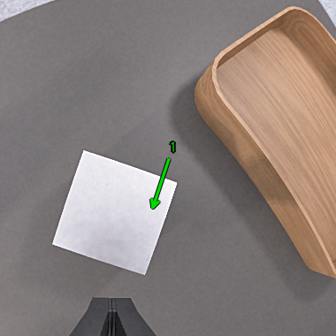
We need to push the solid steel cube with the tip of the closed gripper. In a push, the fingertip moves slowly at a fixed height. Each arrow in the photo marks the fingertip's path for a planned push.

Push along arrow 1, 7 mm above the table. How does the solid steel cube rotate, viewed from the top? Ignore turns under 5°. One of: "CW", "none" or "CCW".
CW
